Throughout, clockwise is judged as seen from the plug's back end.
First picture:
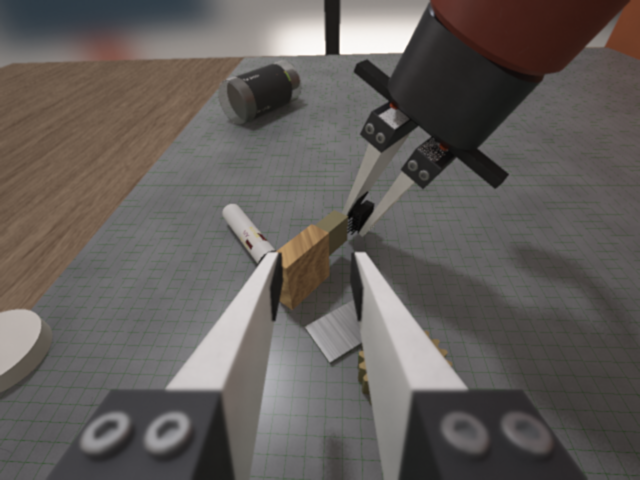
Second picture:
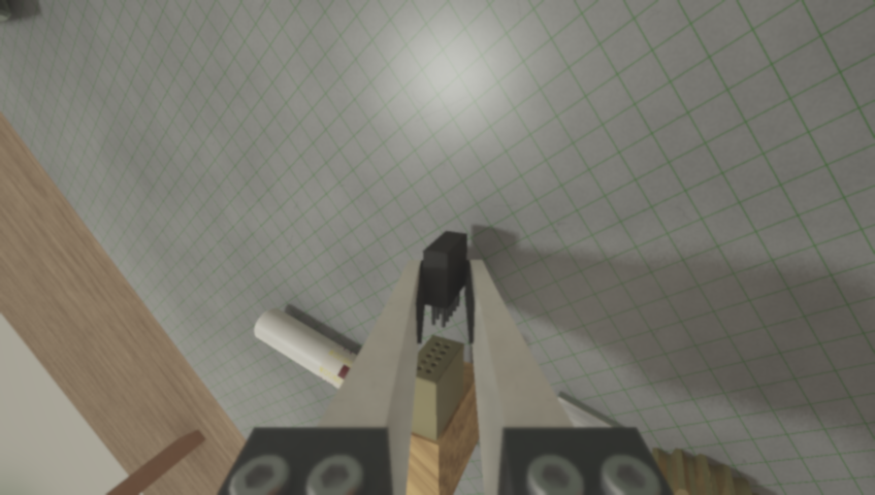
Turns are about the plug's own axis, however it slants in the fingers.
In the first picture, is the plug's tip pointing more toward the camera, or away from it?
toward
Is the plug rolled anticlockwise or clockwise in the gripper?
clockwise
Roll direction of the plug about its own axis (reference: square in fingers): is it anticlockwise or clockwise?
clockwise
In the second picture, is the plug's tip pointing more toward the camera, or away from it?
away
